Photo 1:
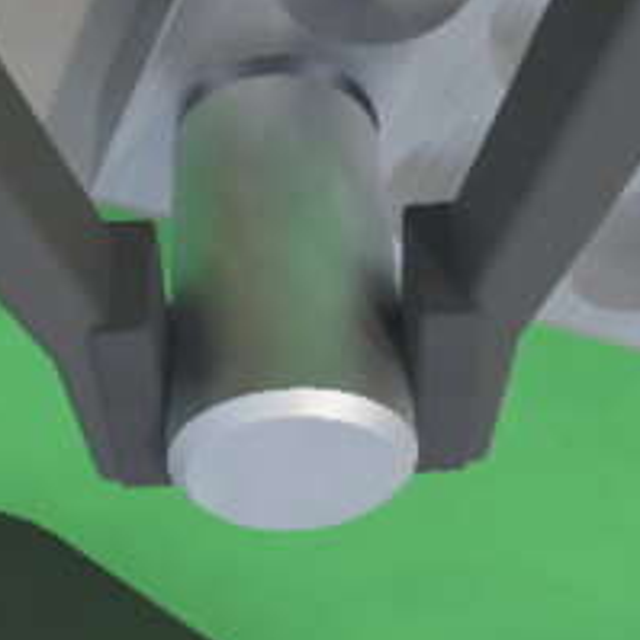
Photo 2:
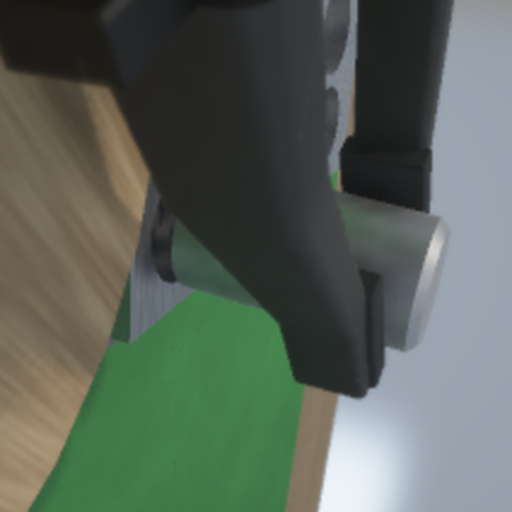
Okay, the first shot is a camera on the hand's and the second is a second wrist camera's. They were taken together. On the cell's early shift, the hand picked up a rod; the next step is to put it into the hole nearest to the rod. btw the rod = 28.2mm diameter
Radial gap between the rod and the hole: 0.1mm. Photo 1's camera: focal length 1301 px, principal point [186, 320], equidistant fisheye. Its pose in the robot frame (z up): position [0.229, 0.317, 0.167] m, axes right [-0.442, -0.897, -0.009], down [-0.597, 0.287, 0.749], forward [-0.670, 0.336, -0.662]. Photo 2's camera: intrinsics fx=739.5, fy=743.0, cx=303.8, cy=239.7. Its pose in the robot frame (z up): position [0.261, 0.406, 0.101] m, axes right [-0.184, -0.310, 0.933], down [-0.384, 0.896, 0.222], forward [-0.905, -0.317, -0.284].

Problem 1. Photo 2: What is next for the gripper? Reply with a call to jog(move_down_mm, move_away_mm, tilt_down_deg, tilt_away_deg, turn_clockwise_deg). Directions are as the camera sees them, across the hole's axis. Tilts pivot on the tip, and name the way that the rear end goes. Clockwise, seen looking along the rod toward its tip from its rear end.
jog(0.3, 1.0, -2, -2, 0)
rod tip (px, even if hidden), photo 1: [274, 143]
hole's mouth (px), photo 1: [277, 136]
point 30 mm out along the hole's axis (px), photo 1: [287, 293]
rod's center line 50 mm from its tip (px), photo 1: [292, 448]
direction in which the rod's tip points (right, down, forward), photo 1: [0.00, -0.78, 0.63]
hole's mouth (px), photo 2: [185, 220]
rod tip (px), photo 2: [194, 221]
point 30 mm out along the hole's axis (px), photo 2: [311, 251]
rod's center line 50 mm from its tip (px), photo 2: [415, 282]
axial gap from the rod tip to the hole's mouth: 2.8 mm
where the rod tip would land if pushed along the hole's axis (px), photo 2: [183, 219]
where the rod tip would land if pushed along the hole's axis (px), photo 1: [274, 130]
